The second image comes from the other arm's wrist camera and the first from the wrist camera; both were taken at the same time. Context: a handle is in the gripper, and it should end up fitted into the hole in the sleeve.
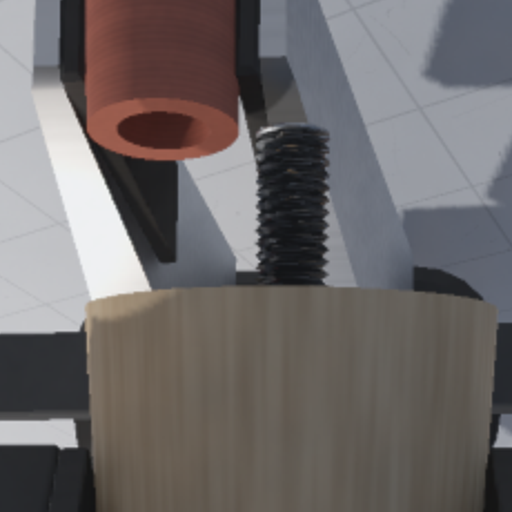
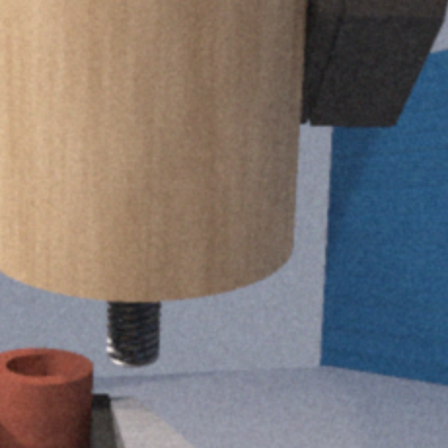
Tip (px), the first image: [293, 131]
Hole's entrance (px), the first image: [163, 131]
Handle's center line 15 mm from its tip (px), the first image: [291, 325]
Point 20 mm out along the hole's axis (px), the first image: [165, 378]
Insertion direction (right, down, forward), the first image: [-0.01, -1.00, 0.05]
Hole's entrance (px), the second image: [38, 365]
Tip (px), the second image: [133, 356]
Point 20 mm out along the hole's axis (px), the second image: [40, 183]
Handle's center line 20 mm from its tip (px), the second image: [137, 181]
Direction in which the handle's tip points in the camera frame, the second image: [0.02, 0.86, 0.52]
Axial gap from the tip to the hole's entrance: 0.08 cm
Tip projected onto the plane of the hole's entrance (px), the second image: [132, 364]
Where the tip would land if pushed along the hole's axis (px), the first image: [292, 121]

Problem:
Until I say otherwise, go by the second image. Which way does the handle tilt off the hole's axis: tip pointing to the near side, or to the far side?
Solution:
Far side

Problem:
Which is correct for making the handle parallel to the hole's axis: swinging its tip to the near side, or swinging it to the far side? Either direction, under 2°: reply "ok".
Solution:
Near side

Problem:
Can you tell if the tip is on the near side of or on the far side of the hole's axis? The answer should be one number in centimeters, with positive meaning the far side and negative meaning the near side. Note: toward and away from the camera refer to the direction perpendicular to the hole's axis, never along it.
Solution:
+0.12

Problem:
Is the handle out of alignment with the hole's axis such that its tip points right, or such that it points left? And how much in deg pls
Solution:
1.5° right

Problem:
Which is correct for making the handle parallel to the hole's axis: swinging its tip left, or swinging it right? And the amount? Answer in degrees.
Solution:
1.5° left

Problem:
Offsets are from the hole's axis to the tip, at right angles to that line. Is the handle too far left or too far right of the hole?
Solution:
right
